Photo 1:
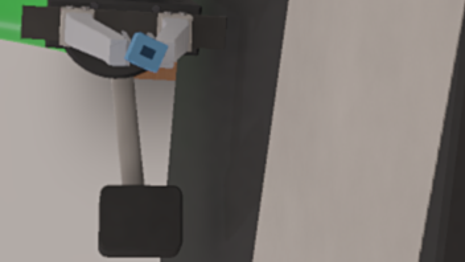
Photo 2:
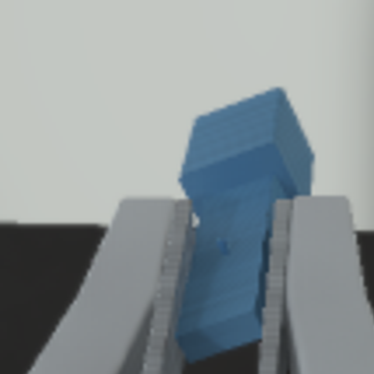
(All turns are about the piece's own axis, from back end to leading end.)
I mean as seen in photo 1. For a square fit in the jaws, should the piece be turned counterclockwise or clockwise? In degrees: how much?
21 degrees counterclockwise
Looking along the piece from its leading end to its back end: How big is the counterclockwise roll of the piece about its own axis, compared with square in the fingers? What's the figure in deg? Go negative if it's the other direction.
-21
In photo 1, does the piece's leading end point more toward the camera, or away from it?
Toward
